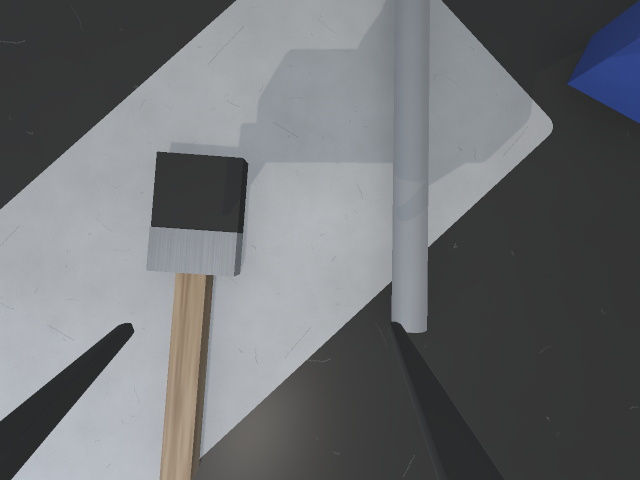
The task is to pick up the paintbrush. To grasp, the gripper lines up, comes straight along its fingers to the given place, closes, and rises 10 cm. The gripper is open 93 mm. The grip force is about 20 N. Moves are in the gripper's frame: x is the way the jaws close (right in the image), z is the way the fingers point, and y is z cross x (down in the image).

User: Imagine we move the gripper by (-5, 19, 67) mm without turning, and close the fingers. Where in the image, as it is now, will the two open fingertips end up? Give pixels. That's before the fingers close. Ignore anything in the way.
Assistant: (201, 274) and (351, 273)

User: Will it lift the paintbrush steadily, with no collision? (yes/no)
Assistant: no
